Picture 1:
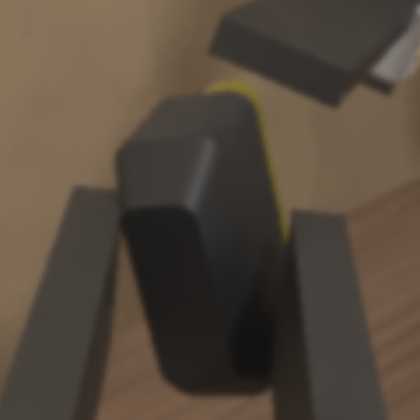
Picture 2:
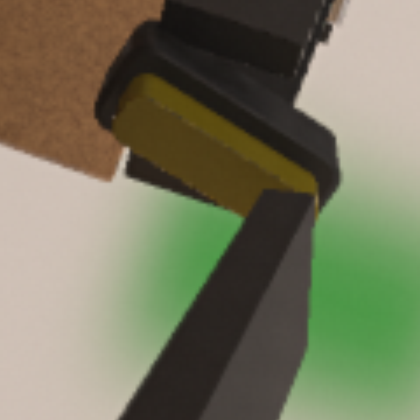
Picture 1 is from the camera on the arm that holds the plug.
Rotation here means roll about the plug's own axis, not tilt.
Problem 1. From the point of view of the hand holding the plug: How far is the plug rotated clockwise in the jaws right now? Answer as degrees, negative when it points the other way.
-19
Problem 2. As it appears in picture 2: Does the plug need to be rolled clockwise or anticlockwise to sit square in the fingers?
Anticlockwise
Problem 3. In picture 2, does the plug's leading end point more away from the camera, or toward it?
Toward
